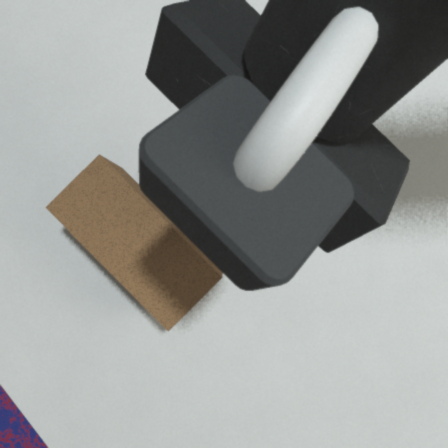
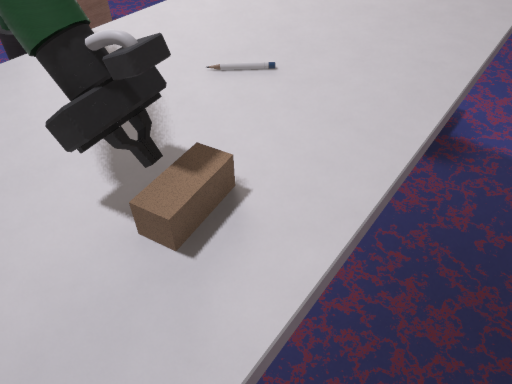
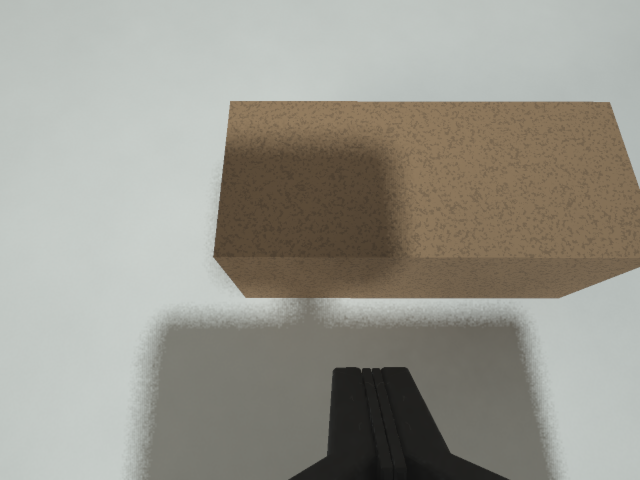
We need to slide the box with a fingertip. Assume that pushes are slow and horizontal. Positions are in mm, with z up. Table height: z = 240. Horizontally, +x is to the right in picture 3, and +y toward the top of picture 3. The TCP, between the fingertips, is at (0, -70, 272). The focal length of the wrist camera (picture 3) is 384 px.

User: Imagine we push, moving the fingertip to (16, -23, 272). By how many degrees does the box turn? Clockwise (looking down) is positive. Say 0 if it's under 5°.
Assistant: 0
